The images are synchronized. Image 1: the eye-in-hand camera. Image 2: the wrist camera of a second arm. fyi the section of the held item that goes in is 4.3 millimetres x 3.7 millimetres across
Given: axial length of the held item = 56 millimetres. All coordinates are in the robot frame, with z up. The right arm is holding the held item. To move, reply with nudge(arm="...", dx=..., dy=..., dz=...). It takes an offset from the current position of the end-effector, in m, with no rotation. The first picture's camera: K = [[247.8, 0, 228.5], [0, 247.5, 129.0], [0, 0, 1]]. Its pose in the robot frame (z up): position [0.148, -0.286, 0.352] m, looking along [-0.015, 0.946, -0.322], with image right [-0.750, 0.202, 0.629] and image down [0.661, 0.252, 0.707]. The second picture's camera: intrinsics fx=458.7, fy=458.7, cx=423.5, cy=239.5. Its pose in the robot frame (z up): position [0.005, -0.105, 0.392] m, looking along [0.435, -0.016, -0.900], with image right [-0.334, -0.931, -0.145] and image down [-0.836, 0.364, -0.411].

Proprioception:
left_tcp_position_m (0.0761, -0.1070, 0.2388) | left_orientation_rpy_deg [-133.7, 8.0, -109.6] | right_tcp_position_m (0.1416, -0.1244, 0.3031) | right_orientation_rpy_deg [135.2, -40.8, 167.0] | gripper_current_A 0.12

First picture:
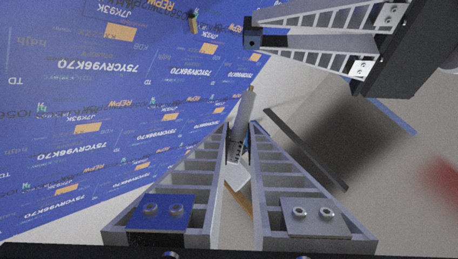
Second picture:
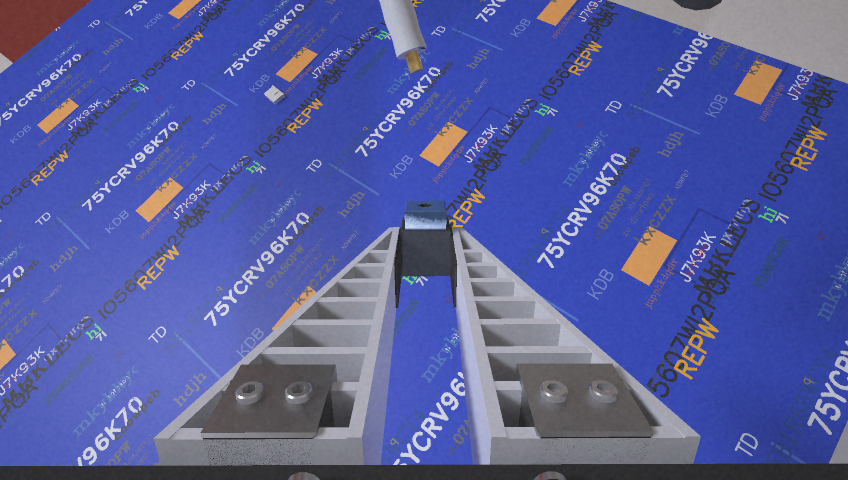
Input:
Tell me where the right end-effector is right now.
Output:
(0.1416, -0.1244, 0.3031)
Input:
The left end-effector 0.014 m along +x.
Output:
nudge(arm="left", dx=0.0140, dy=0.0000, dz=0.0000)
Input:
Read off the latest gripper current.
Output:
0.12 A
